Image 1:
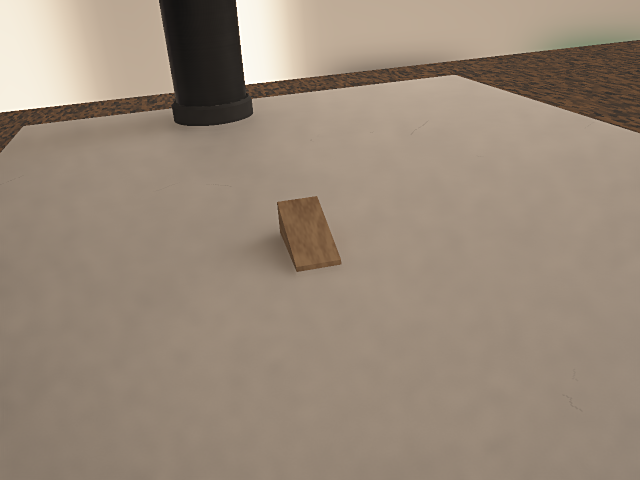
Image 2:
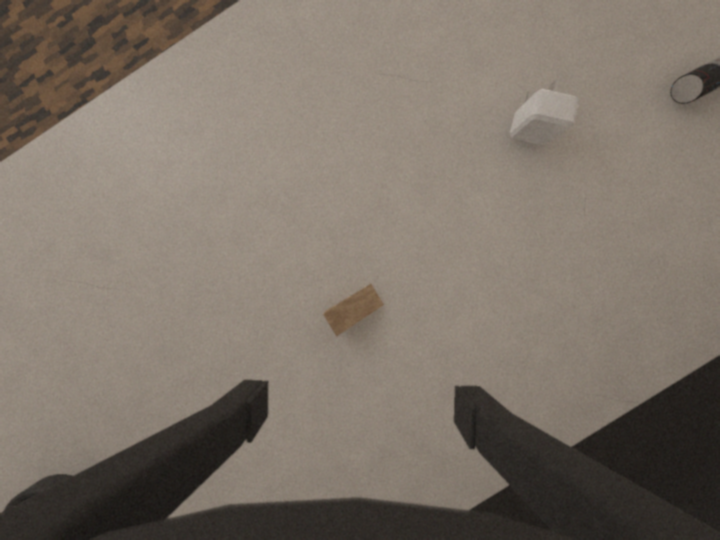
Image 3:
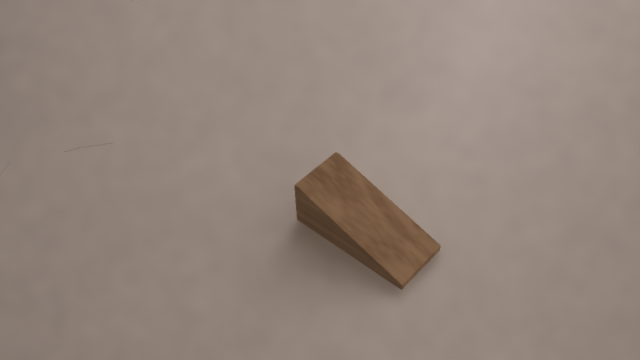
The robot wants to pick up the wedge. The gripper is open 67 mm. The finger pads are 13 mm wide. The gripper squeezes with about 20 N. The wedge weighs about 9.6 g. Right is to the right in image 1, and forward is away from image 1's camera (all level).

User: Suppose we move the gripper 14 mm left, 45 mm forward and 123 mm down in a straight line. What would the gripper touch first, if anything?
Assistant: Nothing
